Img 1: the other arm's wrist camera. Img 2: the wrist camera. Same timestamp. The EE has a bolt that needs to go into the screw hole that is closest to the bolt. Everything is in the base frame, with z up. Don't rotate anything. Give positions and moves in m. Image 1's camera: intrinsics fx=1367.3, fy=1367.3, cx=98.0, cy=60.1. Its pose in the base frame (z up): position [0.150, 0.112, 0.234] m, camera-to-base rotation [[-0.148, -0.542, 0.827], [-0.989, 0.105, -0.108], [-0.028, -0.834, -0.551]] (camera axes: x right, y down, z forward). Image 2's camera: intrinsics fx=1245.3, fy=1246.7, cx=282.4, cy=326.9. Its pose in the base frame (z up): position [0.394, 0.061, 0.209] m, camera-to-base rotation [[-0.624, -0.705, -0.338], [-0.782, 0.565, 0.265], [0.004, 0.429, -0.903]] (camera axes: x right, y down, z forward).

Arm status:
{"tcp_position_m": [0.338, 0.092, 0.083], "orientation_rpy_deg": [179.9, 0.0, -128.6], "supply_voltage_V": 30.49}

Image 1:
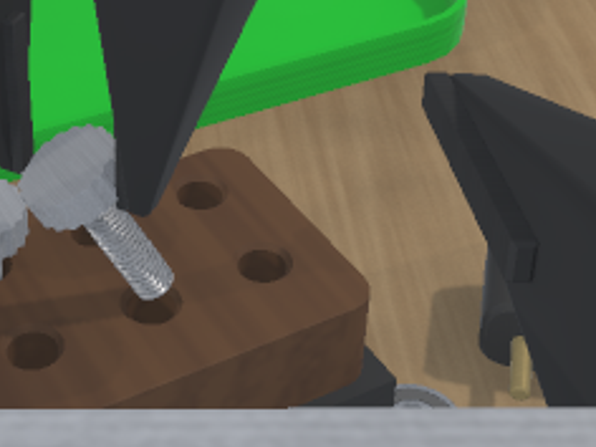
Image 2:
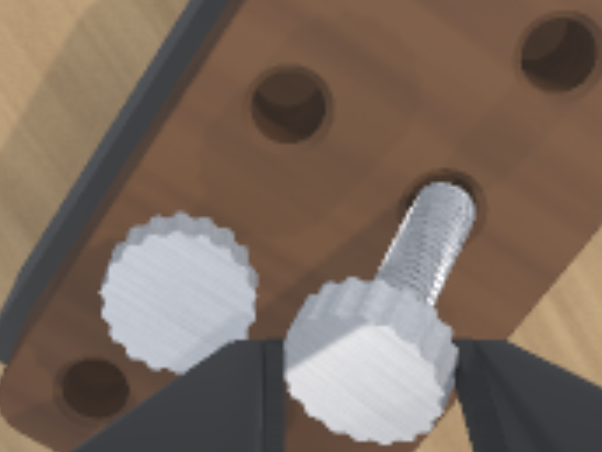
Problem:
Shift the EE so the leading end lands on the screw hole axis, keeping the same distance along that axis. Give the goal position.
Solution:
[0.337, 0.093, 0.083]
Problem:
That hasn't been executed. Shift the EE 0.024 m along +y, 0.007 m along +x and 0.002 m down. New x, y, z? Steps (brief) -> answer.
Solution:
Now at [0.338, 0.092, 0.083]
Move by [0.007, 0.024, -0.002]
x: 0.338 + 0.007 = 0.345
y: 0.092 + 0.024 = 0.116
z: 0.083 - 0.002 = 0.081
=> [0.345, 0.116, 0.081]
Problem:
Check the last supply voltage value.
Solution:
30.49 V
